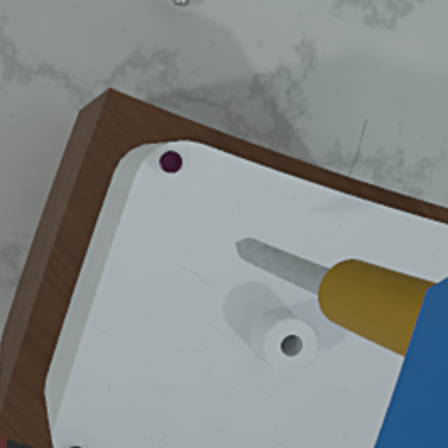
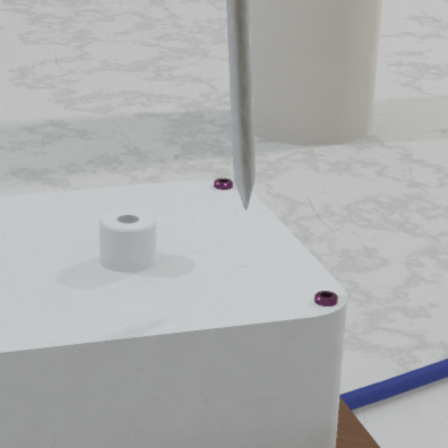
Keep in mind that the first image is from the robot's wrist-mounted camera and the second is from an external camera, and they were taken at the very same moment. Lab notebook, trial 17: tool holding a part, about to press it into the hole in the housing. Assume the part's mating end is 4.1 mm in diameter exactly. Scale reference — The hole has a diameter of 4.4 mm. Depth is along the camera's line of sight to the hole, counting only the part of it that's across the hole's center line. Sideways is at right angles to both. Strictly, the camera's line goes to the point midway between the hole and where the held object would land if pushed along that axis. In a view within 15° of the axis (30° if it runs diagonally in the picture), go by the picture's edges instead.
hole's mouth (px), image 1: (291, 345)
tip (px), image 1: (236, 243)
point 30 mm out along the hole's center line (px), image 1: (361, 386)
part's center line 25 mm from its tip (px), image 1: (294, 269)
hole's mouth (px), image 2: (128, 219)
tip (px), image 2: (245, 209)
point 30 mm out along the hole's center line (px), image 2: (128, 67)
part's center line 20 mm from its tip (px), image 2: (241, 104)
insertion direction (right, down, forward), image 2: [-0.02, 0.90, 0.43]
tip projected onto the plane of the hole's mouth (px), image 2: (244, 242)
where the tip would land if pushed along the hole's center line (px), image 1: (226, 239)
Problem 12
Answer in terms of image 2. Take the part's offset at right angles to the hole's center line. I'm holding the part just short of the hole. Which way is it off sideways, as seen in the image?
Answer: Right.
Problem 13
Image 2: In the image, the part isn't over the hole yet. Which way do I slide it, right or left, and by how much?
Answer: Left, 22.3 mm
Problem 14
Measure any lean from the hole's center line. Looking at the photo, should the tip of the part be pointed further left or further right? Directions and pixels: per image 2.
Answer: It should be pointed further left.
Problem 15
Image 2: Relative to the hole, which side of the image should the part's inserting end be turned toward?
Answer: Left
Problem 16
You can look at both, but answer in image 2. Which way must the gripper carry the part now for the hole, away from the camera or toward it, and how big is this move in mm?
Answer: Away from the camera, 10.3 mm.
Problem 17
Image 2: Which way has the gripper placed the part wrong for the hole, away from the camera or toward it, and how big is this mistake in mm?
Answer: Toward the camera, 10.3 mm.
